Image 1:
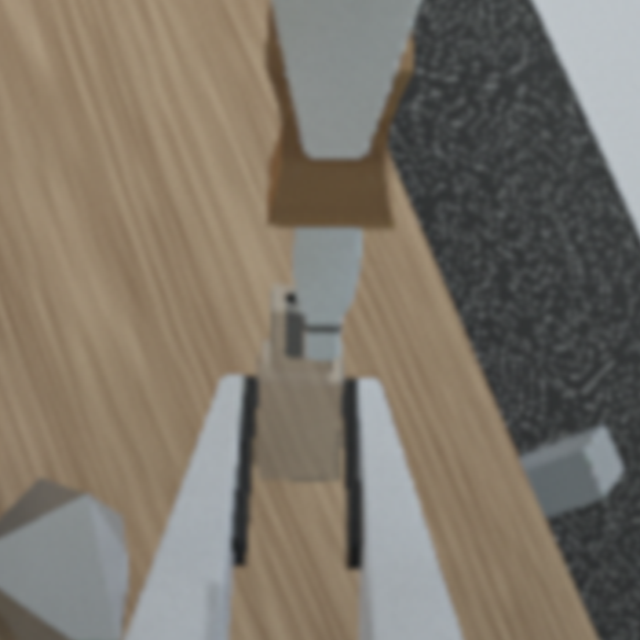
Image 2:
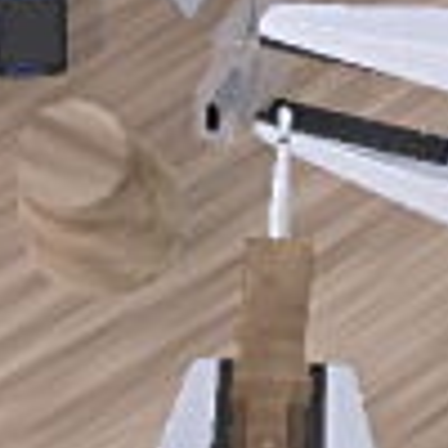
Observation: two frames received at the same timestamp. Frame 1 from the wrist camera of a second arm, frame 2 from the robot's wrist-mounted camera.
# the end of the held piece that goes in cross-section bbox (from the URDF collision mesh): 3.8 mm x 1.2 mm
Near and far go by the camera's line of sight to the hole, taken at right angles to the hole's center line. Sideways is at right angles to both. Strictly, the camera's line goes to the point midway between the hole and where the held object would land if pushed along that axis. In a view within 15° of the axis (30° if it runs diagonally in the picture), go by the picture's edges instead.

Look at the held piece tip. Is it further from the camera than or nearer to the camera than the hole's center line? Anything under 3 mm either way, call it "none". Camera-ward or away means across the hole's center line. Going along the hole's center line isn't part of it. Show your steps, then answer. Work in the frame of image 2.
Image 2: tip at [285, 120], hole at [212, 118]
Image 1: tip at [321, 355], hole at [302, 298]
Let g be the gap along the axis, d the offset away from image 2's camera, and s the offset to the right in image 2
s ≈ 7.8 mm
In image 2 it looks -4.3 mm out along the axis: 0.63 g + 0.78 d - 0.03 s = -4.3
In image 1 it looks 2.1 mm across the axis (right is positive): -0.92 d - 0.39 s = 2.1
Solving: g = 0.5 mm, d = -5.6 mm
=> Nearer
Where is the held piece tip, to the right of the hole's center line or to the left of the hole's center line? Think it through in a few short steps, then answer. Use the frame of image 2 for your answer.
Tip at [285, 120], hole at [212, 118]
Gap along the axis ≈ 0.4 mm
Pushed straight in, it lands at [285, 119]
Its miss has a component of 64.3 px to the right
Scale that way ≈ 8.23 px/mm
Offset = 64.3 / 8.23 = 7.8 mm
=> Right
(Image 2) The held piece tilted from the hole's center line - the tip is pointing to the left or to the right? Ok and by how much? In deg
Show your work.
Tip at [285, 120]
50 mm back along its center line: [269, 415]
If it were straight, that would be at [131, 395]
The difference has a component of 127.1 px to the right
At about 10.62 px/mm, that's 127.1 / 10.62 = 12.0 mm
Its rear end leans asin(12.0 / 50) = 14° that way, so its tip points to the left
=> Left, 14 degrees
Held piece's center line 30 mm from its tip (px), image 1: [330, 193]
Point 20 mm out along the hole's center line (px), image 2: [153, 211]
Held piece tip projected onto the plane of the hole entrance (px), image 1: [321, 357]
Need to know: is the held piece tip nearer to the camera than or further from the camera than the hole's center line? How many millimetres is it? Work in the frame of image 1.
Nearer, 9.3 mm
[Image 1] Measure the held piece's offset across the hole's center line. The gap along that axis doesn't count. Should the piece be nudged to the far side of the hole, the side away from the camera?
Yes
